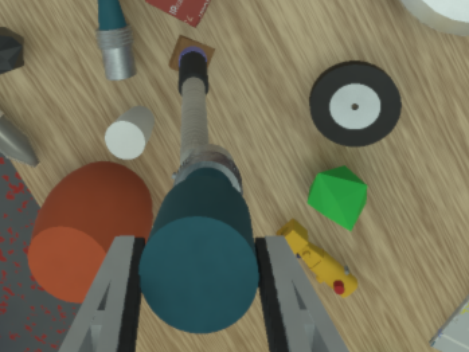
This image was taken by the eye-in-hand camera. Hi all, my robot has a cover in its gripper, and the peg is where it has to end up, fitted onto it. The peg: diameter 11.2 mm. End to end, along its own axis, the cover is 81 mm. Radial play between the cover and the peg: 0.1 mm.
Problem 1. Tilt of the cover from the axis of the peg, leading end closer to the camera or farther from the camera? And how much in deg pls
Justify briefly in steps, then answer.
Leading end at (210, 168)
50 mm back along its center line: (204, 218)
If it were straight, that would be at (217, 271)
The difference has a component of 46.9 px closer to the camera
At about 3.1 px/mm, that's 46.9 / 3.1 = 15.1 mm
Its rear end leans asin(15.1 / 50) = 18° that way, so its leading end points farther from the camera
So: farther, 18°
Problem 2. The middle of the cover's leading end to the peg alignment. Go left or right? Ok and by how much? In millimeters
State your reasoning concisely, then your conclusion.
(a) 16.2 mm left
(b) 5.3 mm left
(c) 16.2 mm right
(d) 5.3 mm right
Leading end at (210, 168), peg at (195, 161)
Gap along the axis ≈ 4.7 mm
Pushed straight on, it lands at (209, 161)
Its miss has a component of 14.5 px right
Scale that way ≈ 2.72 px/mm
Offset = 14.5 / 2.72 = 5.3 mm
So: b
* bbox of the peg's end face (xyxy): [180, 148, 210, 174]
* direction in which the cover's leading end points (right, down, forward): [0.07, -0.05, 1.00]
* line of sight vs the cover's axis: 15°
